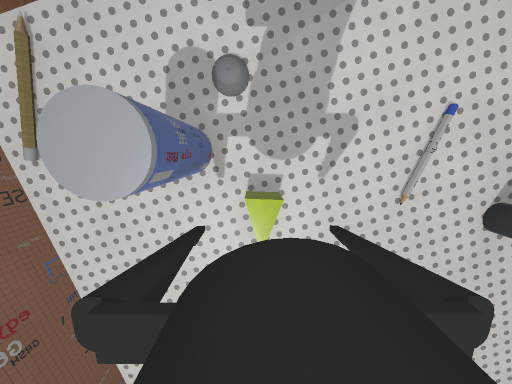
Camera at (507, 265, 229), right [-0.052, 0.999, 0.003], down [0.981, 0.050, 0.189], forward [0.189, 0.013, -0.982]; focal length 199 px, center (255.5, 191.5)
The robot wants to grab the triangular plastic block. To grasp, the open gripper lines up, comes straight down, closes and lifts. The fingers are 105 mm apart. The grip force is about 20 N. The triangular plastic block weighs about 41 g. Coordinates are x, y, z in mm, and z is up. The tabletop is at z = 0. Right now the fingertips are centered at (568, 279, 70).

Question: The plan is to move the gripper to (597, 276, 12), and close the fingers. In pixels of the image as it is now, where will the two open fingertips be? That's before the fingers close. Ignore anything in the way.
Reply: (215, 233) and (306, 232)

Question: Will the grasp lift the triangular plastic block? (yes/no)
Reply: yes

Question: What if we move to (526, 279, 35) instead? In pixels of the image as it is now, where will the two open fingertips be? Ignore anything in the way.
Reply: (214, 174) and (321, 173)

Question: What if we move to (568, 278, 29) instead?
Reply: (214, 213) and (314, 213)

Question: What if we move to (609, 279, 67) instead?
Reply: (205, 269) and (322, 268)

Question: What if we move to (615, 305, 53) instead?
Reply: (236, 268) and (344, 268)
